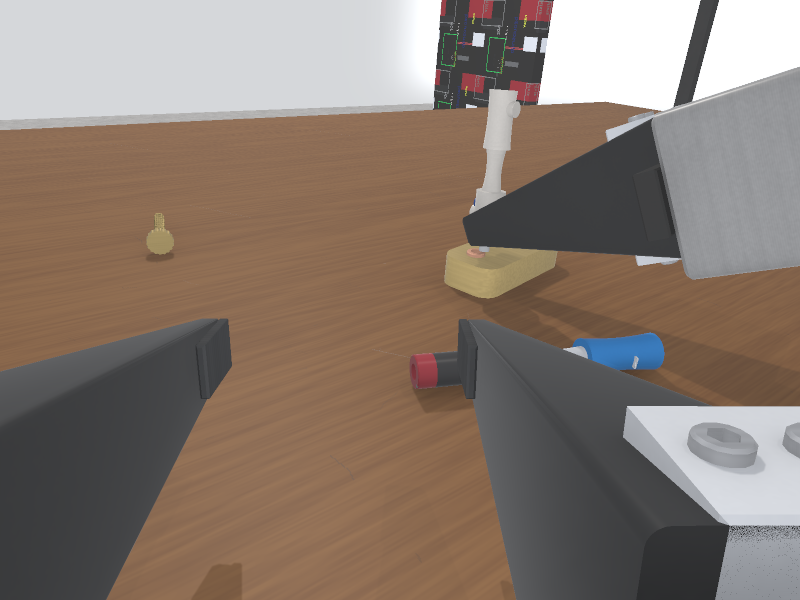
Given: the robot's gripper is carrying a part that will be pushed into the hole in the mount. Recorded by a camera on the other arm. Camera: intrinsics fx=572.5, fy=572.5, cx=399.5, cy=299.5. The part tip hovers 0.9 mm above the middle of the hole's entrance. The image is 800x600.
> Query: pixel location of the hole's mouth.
(476, 251)
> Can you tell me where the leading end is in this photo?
(484, 250)
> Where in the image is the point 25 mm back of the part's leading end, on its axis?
(490, 194)
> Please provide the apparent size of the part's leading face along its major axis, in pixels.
10
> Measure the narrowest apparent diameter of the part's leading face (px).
3
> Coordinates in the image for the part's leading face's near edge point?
(483, 252)
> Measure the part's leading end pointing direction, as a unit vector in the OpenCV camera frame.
[-0.07, 0.93, 0.36]
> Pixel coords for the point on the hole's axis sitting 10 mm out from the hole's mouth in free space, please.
(478, 229)
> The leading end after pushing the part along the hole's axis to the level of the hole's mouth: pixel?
(483, 252)
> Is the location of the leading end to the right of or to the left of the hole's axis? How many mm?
3.4 mm right
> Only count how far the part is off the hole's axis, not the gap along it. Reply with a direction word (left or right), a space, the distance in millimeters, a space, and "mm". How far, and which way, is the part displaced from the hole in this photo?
right 3.4 mm
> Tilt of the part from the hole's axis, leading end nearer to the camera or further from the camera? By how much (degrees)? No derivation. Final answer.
5.2° nearer
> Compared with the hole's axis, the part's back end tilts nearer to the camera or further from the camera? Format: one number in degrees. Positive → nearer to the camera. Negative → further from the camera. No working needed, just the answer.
-5.2
